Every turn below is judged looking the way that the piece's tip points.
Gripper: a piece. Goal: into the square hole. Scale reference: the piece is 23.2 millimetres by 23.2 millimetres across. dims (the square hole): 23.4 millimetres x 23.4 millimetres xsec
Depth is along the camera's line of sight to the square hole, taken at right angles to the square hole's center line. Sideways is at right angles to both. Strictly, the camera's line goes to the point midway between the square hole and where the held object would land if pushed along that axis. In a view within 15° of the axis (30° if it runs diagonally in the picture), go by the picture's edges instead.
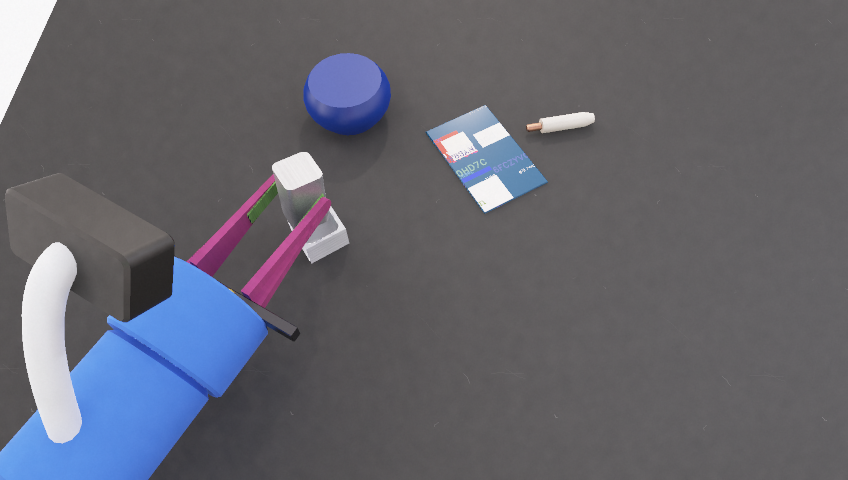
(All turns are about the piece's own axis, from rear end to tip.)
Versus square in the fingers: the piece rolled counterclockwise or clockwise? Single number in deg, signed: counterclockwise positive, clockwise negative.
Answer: -27
